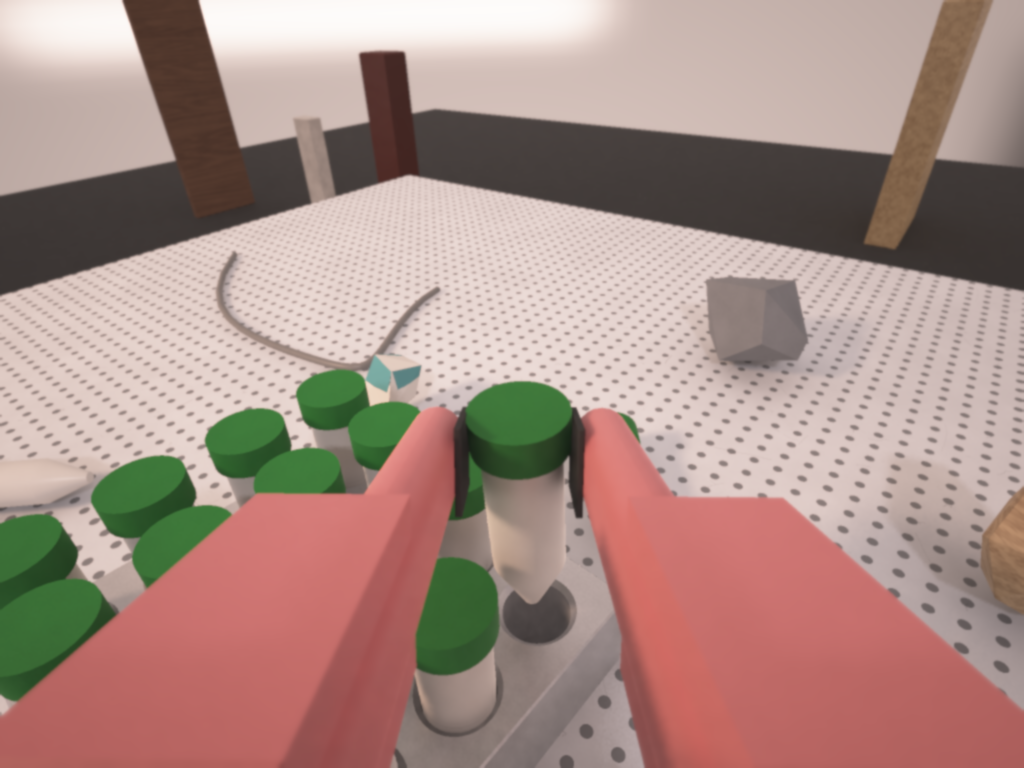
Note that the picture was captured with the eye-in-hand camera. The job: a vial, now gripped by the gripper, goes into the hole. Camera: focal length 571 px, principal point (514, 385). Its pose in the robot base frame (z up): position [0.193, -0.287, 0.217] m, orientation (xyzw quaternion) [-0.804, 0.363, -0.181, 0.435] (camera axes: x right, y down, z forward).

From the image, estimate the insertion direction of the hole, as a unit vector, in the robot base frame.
[0.00, 0.00, -1.00]

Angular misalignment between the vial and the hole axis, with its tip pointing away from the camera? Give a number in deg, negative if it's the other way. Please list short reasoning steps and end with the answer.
If it were straight, the vial would be seen about 36° from end-on
It's seen about 35° from end-on
Its upper end leans 36 - 35 = 1° towards the camera, so its tip points away from the camera
So: +1

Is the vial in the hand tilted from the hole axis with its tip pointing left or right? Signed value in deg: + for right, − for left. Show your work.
Tip at (532, 596)
50 mm back along its center line: (524, 491)
If it were straight, that would be at (530, 490)
The difference has a component of 6.7 px left
At about 3.38 px/mm, that's 6.7 / 3.38 = 2.0 mm
Its upper end leans asin(2.0 / 50) = 2° that way, so its tip points right
So: +2

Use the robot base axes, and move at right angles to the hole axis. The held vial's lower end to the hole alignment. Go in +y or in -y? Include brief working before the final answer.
Move right ≈ 1.5 mm, along [0.65, -0.76, 0.00]
Move away from the camera ≈ 0.1 mm, along [0.76, 0.65, 0.00]
y: 1.5 × -0.76 + 0.1 × 0.65 = -1.1 mm
So: -y

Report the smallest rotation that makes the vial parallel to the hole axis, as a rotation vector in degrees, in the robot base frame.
[1, 2, 0]

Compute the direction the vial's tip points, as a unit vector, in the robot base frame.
[0.03, -0.03, -1.00]

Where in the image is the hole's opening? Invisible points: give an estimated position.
(536, 608)

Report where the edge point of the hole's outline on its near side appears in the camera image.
(536, 640)

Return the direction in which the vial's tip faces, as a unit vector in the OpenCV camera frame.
[0.06, 0.83, 0.56]

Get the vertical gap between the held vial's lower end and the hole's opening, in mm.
6.8

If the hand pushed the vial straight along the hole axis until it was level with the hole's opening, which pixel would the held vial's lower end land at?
(532, 608)
